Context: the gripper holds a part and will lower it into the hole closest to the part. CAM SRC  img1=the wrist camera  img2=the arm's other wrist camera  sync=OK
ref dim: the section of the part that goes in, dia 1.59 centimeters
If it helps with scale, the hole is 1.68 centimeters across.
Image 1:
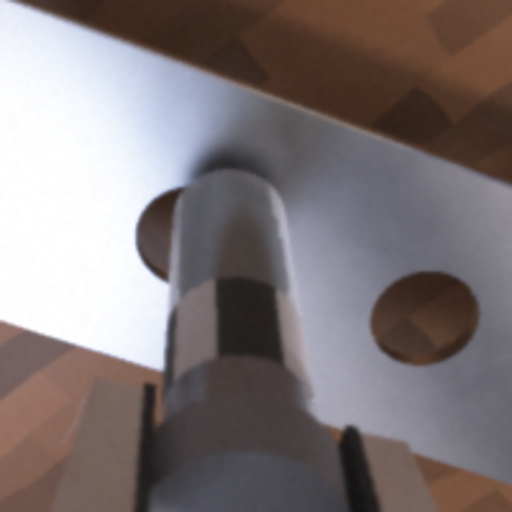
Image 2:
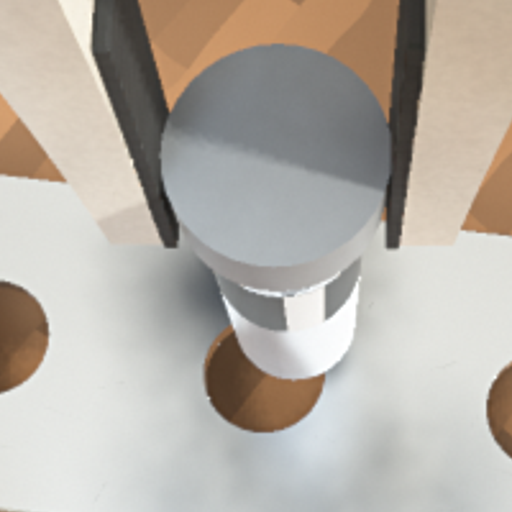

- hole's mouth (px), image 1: (190, 238)
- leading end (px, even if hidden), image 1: (228, 216)
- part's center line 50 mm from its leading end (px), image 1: (239, 452)
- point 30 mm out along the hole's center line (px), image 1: (189, 340)
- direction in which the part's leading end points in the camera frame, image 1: [0.02, -0.50, 0.87]
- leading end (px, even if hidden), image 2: (294, 322)
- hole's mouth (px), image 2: (264, 373)
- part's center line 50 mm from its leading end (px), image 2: (280, 197)
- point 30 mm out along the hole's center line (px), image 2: (247, 302)
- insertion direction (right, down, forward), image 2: [0.05, 0.20, 0.98]
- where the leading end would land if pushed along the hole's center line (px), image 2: (295, 330)
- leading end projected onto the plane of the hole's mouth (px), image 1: (227, 207)

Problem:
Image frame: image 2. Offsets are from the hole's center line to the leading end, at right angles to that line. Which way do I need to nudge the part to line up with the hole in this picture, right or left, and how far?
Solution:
Left, 5.2 mm

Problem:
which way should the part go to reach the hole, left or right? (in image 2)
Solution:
left

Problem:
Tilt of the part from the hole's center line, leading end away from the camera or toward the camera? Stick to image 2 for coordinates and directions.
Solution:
away

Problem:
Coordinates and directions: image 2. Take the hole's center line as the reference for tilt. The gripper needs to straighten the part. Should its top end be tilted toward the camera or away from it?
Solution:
away

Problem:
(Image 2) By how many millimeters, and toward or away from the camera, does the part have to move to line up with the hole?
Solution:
5.2 mm toward the camera.

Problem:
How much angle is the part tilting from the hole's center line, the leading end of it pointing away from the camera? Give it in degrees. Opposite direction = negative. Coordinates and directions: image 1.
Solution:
-4.5

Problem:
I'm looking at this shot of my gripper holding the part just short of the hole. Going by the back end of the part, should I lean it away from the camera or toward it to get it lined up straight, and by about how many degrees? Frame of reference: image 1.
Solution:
Toward the camera, 4.5°
